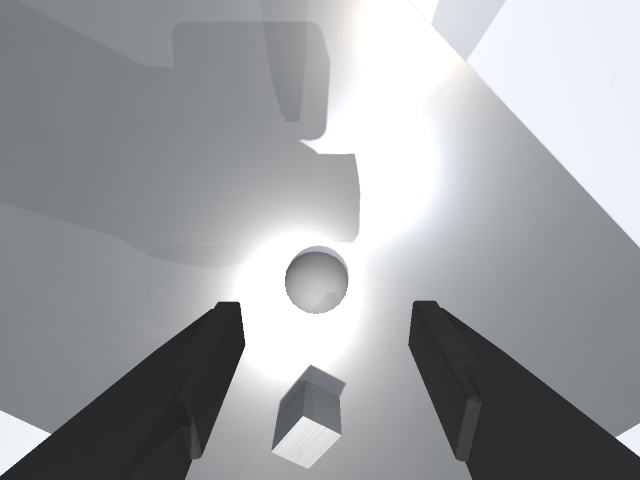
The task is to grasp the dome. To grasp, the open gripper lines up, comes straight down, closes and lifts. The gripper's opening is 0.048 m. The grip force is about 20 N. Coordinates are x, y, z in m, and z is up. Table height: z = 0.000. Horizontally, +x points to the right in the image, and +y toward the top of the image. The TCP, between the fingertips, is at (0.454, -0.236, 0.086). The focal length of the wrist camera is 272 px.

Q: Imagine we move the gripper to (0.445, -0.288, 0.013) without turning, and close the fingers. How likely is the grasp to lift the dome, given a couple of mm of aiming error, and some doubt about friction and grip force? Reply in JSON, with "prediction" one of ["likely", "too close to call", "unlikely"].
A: {"prediction": "unlikely"}

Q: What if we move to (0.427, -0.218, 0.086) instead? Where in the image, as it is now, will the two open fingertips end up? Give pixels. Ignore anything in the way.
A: (136, 264) and (315, 263)

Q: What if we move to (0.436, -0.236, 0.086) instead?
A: (183, 323) and (348, 323)

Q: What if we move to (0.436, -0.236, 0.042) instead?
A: (232, 261) and (340, 260)

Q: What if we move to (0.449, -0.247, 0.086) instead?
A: (229, 352) and (388, 352)
